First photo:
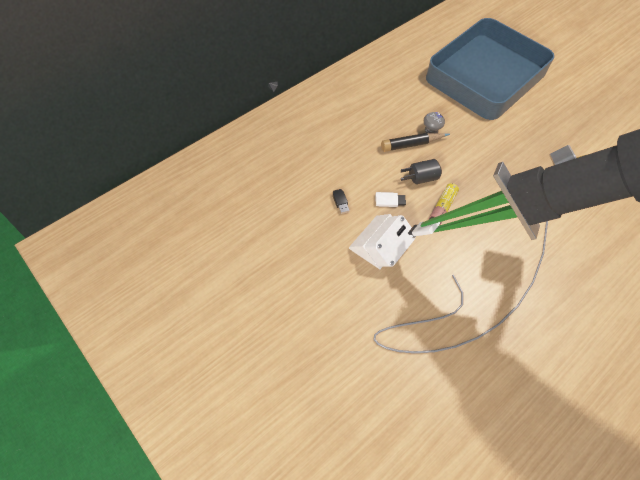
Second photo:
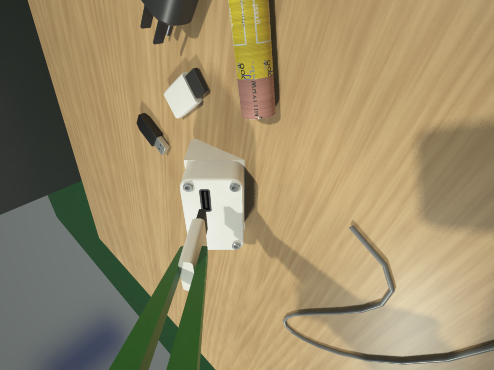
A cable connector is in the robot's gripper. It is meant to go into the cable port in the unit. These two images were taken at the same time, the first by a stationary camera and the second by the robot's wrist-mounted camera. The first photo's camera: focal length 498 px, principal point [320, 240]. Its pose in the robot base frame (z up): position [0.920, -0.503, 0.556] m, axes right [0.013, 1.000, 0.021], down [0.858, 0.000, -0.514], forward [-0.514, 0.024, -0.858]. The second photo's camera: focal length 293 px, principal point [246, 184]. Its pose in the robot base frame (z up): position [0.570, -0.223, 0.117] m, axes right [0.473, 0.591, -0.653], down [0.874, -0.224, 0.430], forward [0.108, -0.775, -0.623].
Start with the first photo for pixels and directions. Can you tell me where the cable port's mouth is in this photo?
[401, 230]

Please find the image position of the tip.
[411, 230]

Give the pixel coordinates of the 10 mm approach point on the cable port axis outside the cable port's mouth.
[406, 230]

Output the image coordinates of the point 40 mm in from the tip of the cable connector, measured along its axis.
[433, 226]

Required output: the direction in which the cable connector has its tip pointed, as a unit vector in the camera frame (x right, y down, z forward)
[-0.50, 0.08, 0.86]

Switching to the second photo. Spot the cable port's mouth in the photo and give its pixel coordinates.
[205, 200]

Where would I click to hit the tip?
[203, 219]

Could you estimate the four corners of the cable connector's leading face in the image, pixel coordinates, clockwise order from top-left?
[198, 208], [205, 208], [208, 228], [201, 228]

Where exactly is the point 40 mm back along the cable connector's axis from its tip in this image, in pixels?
[188, 275]

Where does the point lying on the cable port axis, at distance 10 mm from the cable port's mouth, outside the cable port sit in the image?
[203, 210]

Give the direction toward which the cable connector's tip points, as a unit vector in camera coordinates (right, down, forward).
[0.06, -0.57, 0.82]

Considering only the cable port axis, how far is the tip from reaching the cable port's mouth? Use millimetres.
18 mm

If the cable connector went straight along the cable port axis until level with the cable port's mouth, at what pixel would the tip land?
[207, 200]

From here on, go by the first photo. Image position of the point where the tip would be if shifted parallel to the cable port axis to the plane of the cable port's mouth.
[401, 230]

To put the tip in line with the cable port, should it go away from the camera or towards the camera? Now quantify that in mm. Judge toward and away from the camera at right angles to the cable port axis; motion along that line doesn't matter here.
towards, 1 mm

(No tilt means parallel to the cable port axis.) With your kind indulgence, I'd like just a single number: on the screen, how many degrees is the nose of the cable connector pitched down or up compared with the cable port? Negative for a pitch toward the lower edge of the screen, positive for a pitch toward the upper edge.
-3°

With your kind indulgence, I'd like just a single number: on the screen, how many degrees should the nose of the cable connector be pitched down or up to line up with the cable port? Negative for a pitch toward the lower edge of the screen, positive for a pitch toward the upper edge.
+3°
